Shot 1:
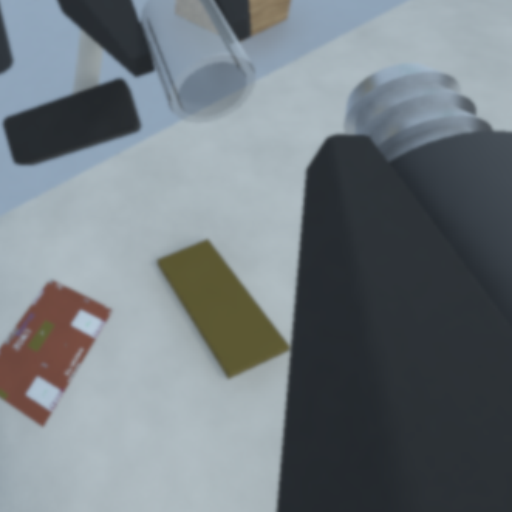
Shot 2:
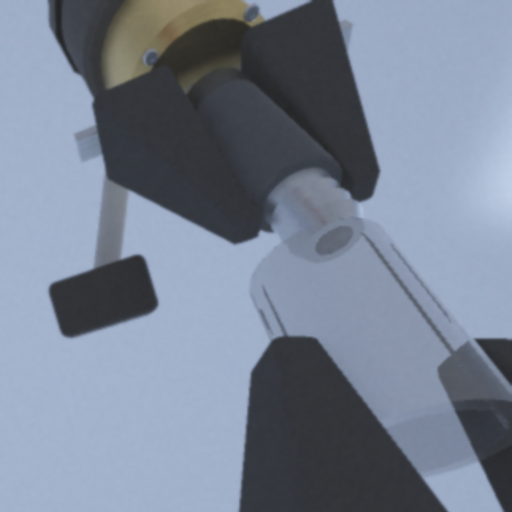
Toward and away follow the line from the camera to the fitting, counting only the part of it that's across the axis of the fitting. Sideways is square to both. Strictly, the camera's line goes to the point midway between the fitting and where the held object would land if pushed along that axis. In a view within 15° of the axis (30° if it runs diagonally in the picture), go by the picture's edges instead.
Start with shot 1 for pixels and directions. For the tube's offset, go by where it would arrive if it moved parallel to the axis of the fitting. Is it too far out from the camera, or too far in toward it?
Too far out from the camera, 9.1 mm.
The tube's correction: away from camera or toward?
Toward the camera.
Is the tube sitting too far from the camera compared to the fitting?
Yes
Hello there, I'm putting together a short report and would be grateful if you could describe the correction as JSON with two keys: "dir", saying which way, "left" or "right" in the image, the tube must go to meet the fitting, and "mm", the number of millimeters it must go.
{"dir": "right", "mm": 31.8}
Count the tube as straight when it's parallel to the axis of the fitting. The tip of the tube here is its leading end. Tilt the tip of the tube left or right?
Left
